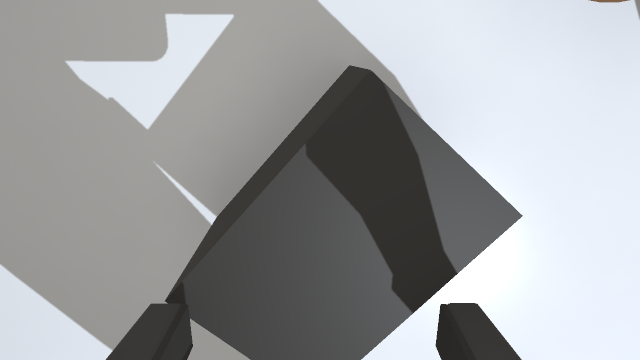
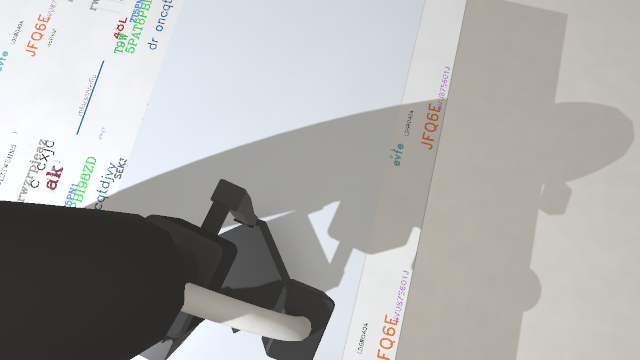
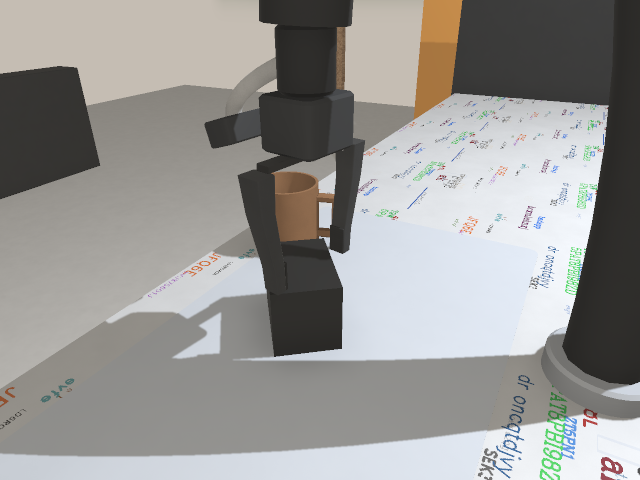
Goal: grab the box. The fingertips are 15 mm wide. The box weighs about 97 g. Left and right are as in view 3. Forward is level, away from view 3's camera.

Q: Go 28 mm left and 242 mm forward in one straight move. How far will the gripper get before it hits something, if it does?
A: About 124 mm
